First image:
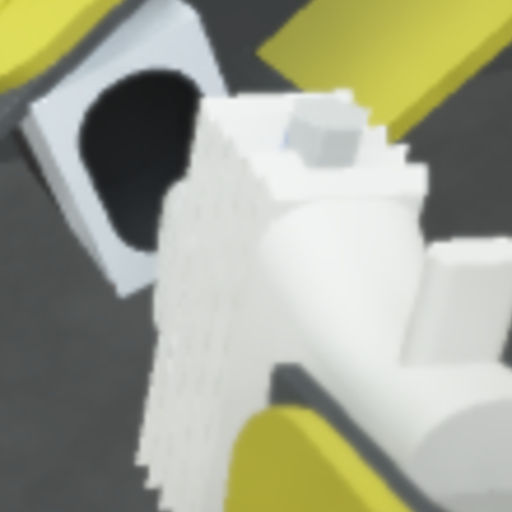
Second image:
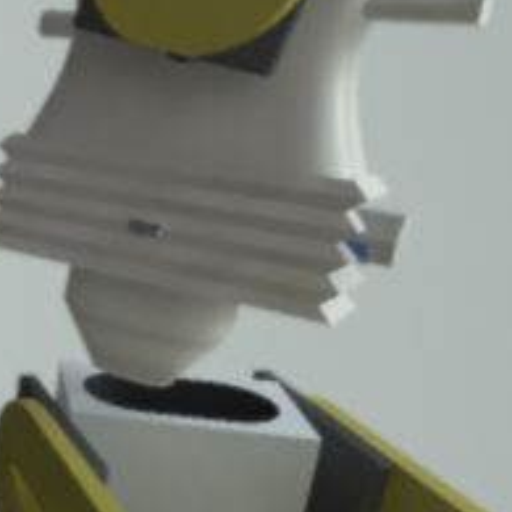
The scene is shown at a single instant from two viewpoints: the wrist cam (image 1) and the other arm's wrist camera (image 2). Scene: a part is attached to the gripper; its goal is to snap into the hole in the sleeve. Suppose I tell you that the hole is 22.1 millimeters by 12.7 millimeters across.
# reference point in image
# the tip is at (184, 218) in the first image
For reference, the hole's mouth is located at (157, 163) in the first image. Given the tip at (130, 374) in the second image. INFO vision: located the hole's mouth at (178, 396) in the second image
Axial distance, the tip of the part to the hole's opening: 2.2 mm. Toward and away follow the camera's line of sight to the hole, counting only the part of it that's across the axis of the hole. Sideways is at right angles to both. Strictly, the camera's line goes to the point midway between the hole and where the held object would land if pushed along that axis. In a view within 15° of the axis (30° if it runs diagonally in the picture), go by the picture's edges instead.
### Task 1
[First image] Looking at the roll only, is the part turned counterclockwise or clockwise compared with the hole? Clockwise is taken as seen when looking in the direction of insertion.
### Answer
Clockwise
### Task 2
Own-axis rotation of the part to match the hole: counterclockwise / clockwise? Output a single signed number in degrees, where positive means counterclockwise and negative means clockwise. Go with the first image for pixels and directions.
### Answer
+28
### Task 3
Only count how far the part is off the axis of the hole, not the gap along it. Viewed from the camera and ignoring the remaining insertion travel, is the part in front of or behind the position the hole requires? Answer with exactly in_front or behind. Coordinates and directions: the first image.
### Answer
behind
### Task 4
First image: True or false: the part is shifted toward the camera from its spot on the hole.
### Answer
False
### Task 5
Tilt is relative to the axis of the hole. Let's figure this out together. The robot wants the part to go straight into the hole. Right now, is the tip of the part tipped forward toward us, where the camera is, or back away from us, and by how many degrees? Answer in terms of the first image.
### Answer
Back away from us, 5 degrees.
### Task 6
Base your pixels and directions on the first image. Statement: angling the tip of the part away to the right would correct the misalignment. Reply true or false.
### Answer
false
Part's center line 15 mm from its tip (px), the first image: (245, 304)
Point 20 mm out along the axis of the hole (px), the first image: (256, 280)
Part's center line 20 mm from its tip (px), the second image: (167, 215)
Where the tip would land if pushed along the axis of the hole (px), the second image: (127, 390)
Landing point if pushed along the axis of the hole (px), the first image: (174, 206)
